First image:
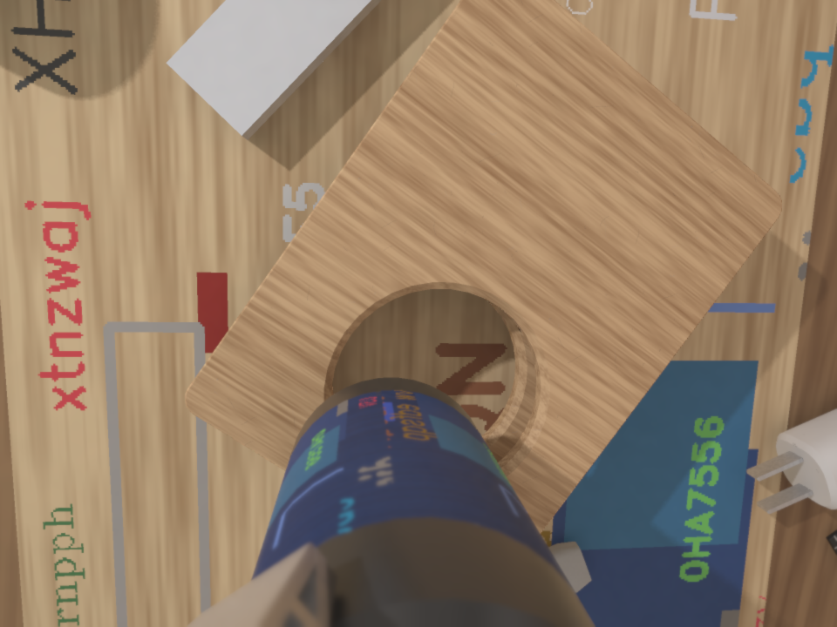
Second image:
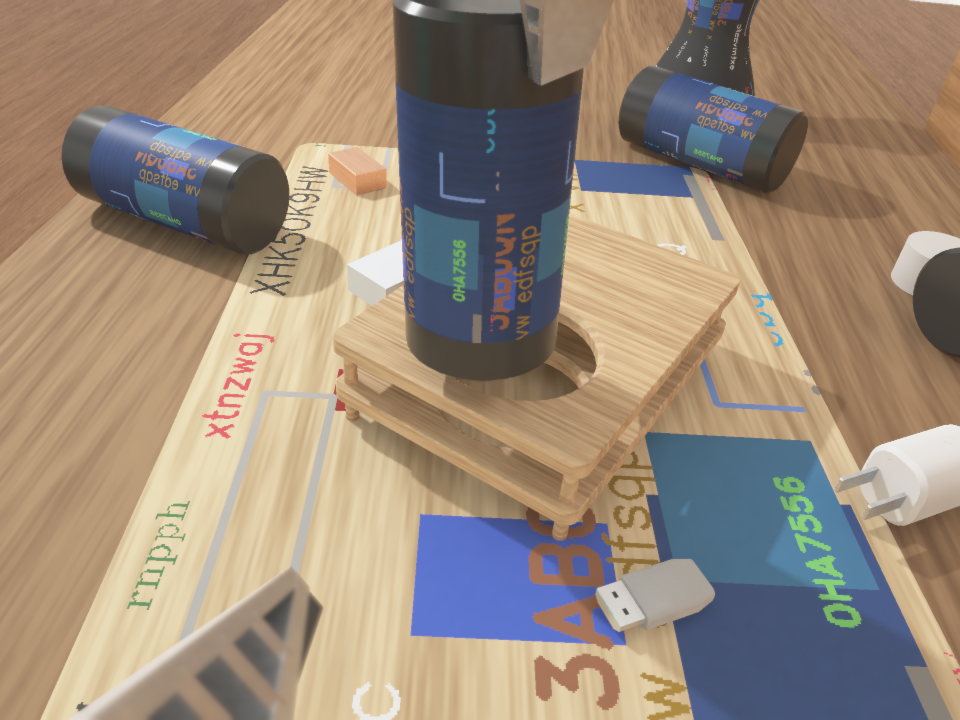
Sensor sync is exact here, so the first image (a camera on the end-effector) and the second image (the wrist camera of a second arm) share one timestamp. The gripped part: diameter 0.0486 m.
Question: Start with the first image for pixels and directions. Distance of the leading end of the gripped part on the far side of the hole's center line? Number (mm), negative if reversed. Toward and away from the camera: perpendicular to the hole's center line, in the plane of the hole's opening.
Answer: +9.6
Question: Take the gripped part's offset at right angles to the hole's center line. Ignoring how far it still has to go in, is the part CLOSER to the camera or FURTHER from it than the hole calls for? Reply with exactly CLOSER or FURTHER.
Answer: FURTHER
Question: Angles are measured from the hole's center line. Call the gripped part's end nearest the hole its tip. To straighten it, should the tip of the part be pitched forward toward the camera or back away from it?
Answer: The tip should be pitched forward toward the camera.
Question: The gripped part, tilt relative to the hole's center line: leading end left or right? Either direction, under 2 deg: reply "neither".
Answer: neither
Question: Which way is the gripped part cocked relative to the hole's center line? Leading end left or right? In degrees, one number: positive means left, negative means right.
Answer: -1
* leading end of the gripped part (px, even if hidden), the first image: [388, 471]
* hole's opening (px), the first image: [439, 395]
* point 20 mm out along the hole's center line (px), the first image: [452, 419]
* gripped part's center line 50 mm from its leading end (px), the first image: [400, 572]
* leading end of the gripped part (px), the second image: [480, 339]
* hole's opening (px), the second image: [518, 343]
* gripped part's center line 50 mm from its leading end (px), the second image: [485, 195]
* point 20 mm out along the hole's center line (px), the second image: [524, 295]
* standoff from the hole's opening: 12.5 mm
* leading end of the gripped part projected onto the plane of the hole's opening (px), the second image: [478, 369]
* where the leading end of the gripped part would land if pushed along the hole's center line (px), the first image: [384, 453]
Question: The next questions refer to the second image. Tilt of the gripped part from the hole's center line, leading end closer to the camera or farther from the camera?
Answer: closer
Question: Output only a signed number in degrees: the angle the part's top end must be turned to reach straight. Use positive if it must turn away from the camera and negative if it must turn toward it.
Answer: -2
